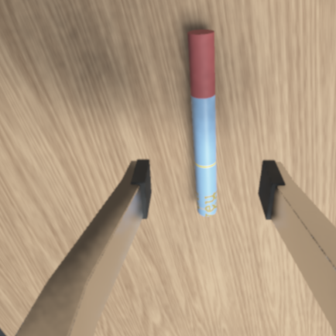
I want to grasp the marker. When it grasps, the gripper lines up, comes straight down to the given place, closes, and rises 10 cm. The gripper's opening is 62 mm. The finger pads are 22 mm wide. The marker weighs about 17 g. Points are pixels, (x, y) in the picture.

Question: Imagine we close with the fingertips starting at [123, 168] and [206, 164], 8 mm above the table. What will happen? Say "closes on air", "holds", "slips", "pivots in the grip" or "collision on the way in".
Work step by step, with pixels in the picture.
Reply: Way in: a finger hits the marker at [207, 157].
Answer: collision on the way in
